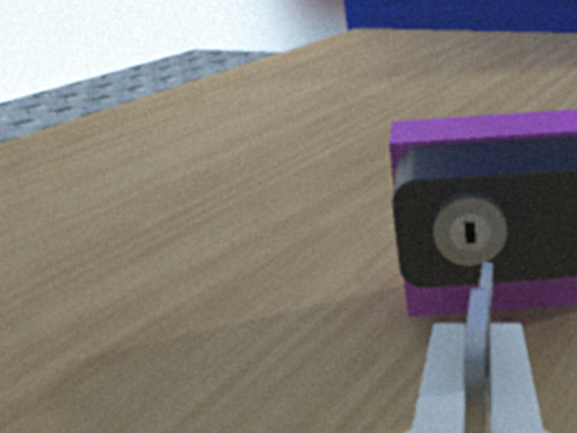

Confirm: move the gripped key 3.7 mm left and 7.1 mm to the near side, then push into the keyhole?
No. That move goes the wrong way. Tilt the gripped key's back end 7° right, pivoting on its tip. Roll it 3° counterclockwise, as seen from its back end. Shift the gripped key 3.7 mm left and 7.1 mm to the far side. Then guide it straight in.
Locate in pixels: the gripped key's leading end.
(487, 265)
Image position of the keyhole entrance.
(470, 232)
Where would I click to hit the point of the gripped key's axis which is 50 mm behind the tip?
(476, 375)
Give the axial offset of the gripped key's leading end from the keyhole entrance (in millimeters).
39.2 mm
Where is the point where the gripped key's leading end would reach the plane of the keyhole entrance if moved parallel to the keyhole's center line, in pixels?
(479, 209)
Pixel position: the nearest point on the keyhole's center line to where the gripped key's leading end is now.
(477, 291)
